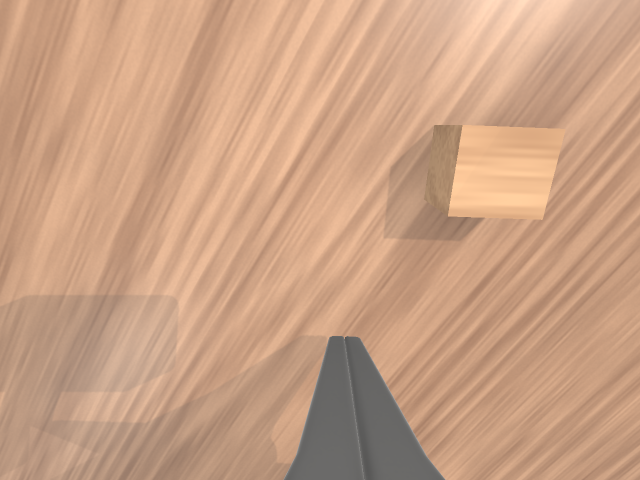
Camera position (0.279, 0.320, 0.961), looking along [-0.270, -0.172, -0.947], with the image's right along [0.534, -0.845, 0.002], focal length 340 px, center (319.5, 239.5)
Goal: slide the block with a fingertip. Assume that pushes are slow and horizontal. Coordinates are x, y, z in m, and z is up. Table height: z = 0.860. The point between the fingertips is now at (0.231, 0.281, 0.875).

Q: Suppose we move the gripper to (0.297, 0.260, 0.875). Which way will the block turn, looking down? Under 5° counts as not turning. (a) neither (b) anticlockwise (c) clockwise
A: b
